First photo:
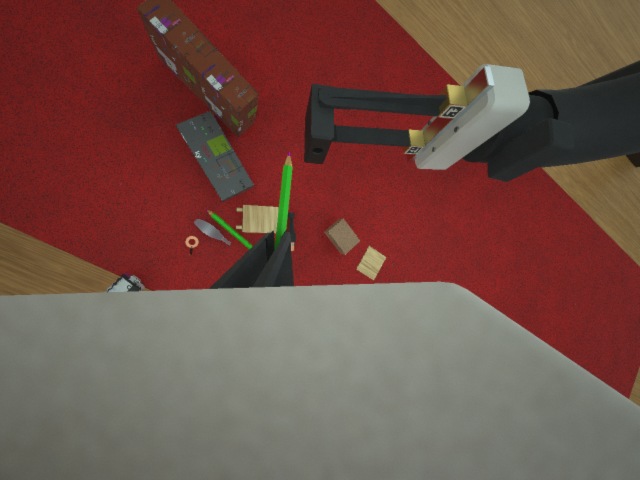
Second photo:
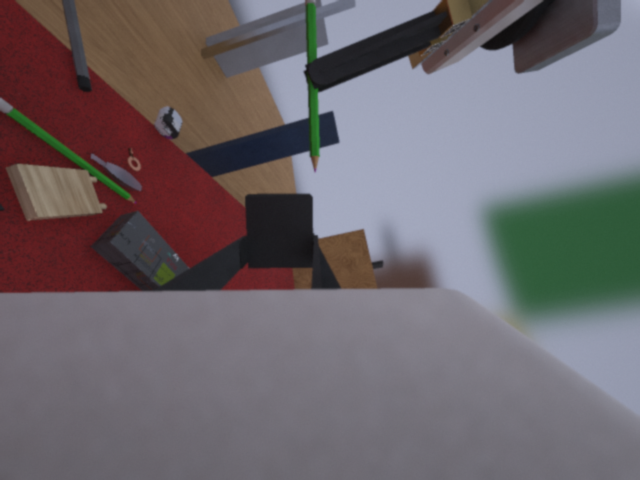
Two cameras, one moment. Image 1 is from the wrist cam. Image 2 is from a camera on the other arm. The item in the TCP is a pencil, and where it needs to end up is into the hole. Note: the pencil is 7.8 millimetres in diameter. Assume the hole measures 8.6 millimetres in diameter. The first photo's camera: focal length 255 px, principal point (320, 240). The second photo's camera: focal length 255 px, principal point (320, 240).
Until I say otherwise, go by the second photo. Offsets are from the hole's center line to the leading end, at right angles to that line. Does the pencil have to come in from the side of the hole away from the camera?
Yes
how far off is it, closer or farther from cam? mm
farther, 24 mm
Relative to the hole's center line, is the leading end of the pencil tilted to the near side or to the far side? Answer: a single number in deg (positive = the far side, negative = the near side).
-4
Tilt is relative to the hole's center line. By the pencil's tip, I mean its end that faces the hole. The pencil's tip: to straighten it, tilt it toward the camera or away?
Away, by 4°.
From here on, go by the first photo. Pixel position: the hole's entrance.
(317, 151)
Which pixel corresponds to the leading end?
(289, 153)
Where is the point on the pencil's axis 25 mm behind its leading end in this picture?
(286, 183)
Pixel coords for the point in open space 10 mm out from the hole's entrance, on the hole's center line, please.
(317, 161)
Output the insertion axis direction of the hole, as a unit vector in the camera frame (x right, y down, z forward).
[0.01, -0.98, 0.21]
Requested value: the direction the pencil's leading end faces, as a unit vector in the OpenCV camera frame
[0.07, -0.98, 0.20]
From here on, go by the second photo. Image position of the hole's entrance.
(283, 194)
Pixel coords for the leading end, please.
(315, 172)
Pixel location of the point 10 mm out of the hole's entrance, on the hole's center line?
(283, 179)
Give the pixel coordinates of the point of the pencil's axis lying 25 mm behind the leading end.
(314, 139)
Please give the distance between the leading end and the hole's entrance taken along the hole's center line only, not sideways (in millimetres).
18
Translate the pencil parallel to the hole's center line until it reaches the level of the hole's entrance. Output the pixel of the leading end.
(315, 195)
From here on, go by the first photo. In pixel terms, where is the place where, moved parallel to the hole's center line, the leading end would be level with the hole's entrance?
(290, 132)
